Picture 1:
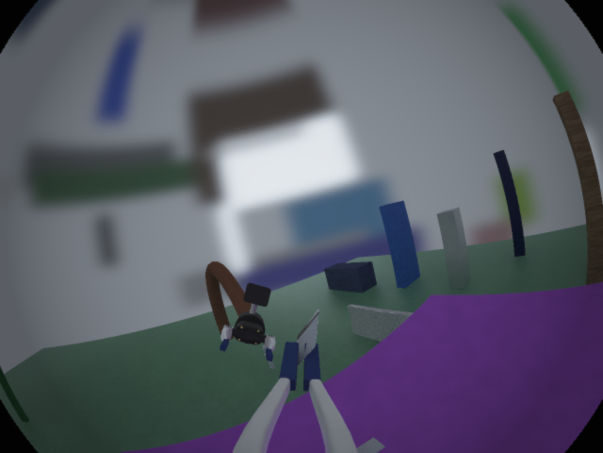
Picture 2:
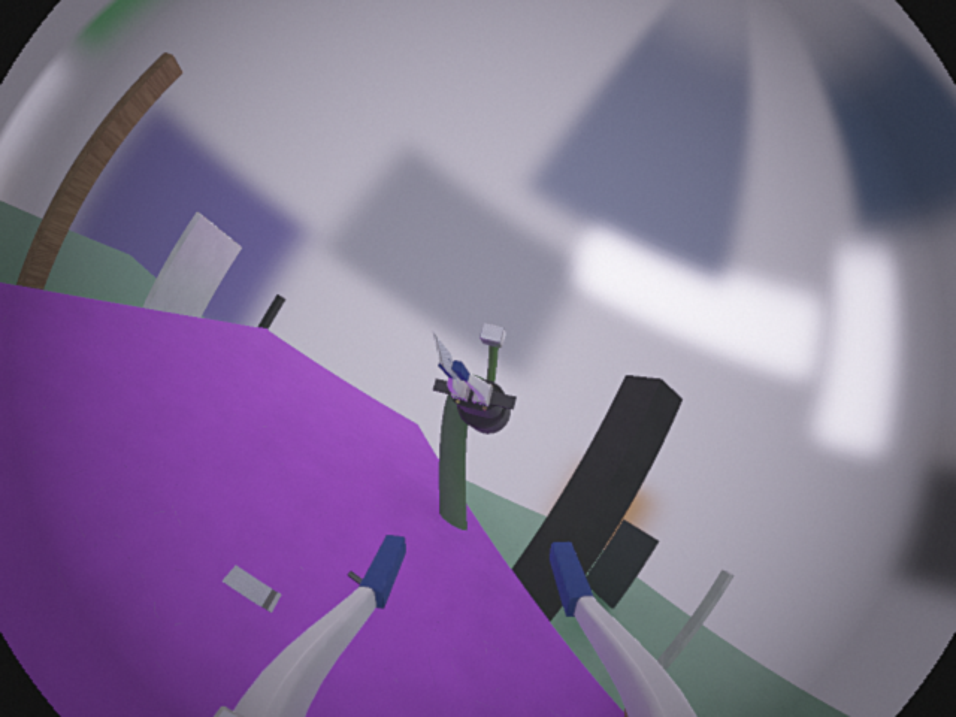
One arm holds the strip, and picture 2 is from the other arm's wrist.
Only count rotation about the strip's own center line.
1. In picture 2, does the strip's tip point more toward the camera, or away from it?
Toward
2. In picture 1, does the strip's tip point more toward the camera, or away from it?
Away
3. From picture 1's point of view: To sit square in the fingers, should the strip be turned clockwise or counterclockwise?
Counterclockwise
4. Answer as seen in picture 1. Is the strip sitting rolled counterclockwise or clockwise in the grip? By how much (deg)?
Clockwise, 31°
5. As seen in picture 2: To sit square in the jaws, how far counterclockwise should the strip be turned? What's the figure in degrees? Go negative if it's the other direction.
-31
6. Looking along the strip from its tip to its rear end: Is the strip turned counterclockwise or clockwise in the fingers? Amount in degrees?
Counterclockwise, 31°
